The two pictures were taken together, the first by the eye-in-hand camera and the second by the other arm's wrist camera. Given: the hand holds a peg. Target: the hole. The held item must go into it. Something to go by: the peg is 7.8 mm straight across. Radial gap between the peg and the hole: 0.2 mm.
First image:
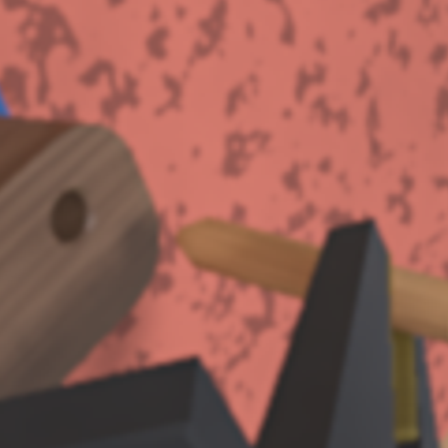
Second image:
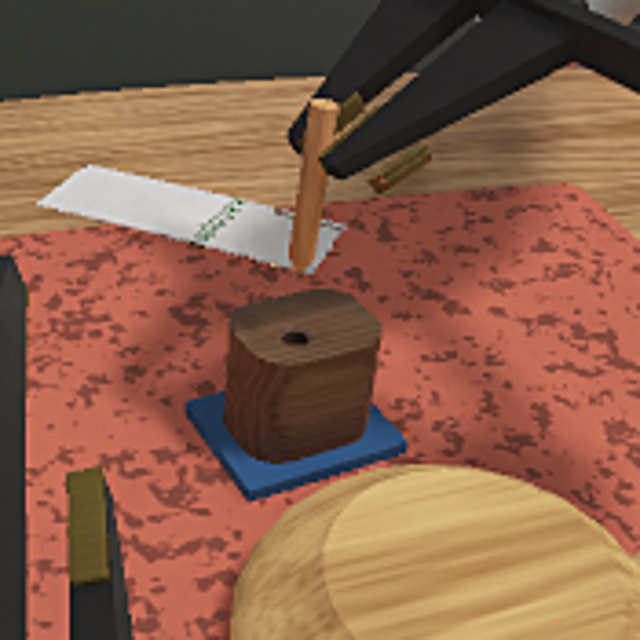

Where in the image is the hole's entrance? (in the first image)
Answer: (73, 217)
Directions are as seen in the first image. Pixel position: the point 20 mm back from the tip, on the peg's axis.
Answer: (284, 265)
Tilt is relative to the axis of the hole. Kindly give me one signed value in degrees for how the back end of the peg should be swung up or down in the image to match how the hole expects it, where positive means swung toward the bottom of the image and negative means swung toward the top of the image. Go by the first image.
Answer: -4°
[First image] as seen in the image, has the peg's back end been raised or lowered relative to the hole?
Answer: it's been lowered.
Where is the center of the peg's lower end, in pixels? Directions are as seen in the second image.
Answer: (299, 270)
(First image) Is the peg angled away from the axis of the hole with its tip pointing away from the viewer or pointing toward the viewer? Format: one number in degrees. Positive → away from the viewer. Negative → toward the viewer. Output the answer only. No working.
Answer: 3
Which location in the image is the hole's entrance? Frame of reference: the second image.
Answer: (295, 336)
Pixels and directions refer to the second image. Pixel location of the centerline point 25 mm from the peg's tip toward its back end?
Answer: (311, 191)
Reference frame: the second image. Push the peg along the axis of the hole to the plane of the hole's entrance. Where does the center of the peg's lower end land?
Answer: (292, 335)
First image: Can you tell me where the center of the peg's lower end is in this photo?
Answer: (183, 237)
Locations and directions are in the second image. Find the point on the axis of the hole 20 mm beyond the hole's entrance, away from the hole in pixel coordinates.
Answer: (301, 279)
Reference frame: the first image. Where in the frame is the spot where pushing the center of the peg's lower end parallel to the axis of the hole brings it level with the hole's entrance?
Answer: (76, 219)
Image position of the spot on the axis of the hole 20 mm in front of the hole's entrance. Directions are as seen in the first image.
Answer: (165, 232)
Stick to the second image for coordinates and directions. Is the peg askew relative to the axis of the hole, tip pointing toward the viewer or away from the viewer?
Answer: toward
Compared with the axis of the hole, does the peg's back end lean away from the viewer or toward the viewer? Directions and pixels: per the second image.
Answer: away
